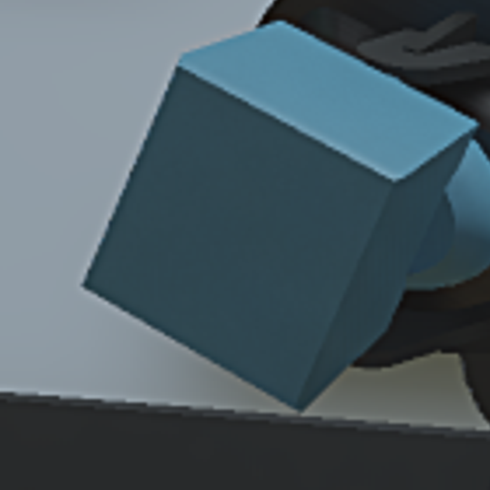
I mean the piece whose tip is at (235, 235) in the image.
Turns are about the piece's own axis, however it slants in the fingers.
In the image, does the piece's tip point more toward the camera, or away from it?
Toward
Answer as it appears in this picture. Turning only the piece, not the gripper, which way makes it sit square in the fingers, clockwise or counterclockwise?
Counterclockwise
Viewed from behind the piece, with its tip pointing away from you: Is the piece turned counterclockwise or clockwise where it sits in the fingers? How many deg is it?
Counterclockwise, 15°
